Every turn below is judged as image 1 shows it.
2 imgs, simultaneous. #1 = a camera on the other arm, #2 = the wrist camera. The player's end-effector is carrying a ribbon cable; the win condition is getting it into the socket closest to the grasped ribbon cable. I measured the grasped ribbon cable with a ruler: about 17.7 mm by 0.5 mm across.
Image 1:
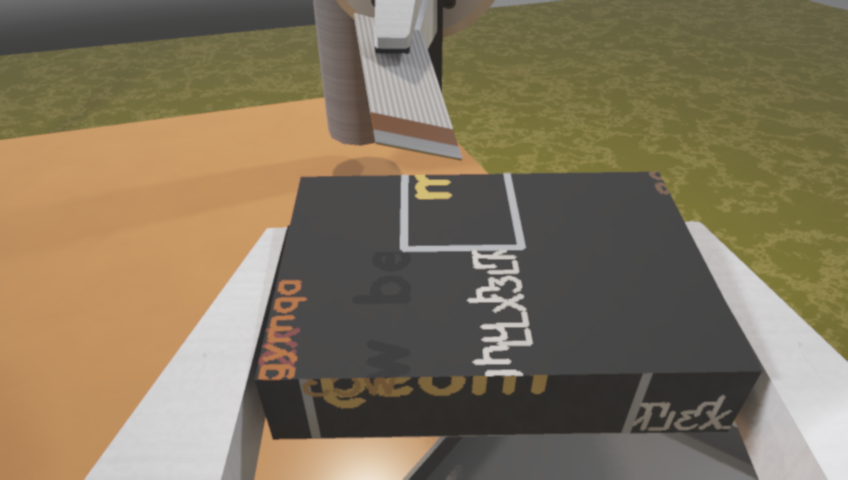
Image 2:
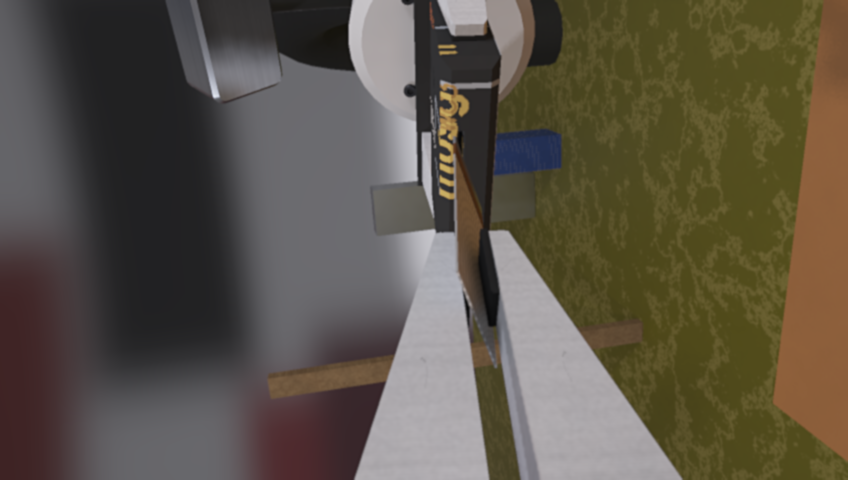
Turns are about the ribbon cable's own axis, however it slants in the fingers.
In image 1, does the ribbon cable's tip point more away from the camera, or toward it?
Toward
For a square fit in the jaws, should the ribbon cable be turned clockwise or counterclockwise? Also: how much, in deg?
Counterclockwise, 19.4°
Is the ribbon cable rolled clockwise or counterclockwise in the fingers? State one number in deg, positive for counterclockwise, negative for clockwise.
-19.4
